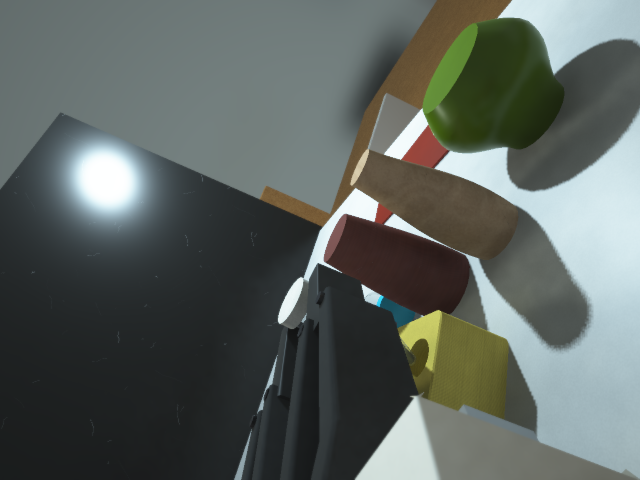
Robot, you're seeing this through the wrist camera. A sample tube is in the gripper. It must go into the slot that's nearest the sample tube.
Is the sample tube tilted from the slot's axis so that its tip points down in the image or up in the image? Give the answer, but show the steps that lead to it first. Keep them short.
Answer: Tip at [413, 360]
50 mm back along its center line: [327, 318]
If it were straight, that would be at [322, 324]
The difference has a component of 7.8 px up in the image
At about 2.15 px/mm, that's 7.8 / 2.15 = 3.6 mm
Its tail end leans asin(3.6 / 50) = 4° that way, so its tip points down in the image
=> Down
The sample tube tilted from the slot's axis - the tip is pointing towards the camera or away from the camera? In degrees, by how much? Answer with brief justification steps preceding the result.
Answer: Tip at [413, 360]
50 mm back along its center line: [327, 318]
If it were straight, that would be at [322, 324]
The difference has a component of 2.4 px towards the camera
At about 0.51 px/mm, that's 2.4 / 0.51 = 4.7 mm
Its tail end leans asin(4.7 / 50) = 5° that way, so its tip points away from the camera
=> Away, 5°
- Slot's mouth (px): [417, 358]
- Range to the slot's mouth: 22.5 cm
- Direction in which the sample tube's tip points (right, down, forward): [0.85, 0.47, 0.24]
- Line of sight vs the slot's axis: 63°
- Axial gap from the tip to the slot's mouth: 1.9 mm
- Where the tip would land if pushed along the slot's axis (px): [416, 362]
